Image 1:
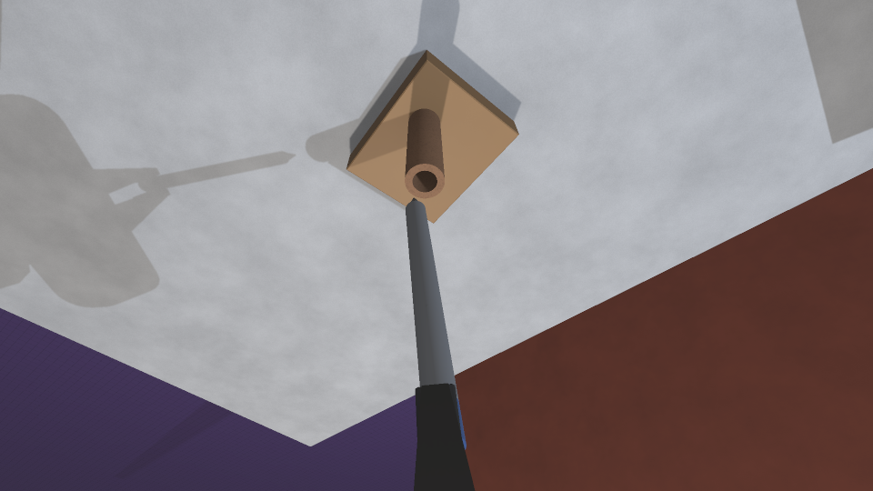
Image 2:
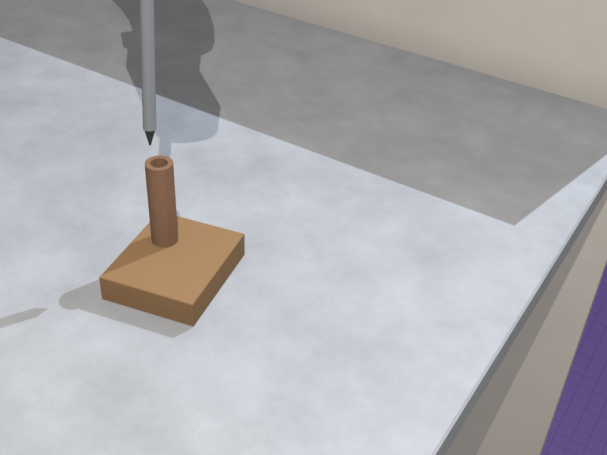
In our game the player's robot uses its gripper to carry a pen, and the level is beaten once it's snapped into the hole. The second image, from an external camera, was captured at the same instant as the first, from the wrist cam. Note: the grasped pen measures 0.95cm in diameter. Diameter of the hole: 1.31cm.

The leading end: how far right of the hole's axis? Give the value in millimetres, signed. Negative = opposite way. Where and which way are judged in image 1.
-5
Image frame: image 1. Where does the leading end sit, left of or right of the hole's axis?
Left
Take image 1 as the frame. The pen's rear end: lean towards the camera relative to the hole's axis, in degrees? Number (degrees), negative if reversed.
8
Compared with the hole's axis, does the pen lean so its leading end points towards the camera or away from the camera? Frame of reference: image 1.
Away
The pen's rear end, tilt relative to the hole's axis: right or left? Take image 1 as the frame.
Right
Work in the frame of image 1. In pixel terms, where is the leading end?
(414, 198)
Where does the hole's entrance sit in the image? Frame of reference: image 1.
(424, 181)
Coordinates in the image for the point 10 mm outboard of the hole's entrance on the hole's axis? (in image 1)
(424, 191)
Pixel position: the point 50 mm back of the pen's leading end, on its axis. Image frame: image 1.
(420, 251)
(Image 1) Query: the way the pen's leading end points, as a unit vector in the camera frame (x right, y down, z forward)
[-0.10, -0.51, 0.85]
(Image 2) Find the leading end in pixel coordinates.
(150, 145)
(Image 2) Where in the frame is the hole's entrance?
(158, 162)
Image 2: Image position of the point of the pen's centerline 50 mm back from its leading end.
(148, 79)
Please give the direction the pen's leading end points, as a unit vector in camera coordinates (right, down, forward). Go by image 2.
[-0.07, 0.88, 0.46]
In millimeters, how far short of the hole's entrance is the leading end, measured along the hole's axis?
16 mm
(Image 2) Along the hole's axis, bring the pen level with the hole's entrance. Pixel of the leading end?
(151, 163)
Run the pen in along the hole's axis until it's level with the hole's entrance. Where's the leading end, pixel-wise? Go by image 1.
(414, 181)
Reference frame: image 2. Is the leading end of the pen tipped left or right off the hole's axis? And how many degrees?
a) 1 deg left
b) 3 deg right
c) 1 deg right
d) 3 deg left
d
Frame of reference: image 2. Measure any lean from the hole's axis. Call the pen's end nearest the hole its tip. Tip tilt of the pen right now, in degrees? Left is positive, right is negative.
+3°
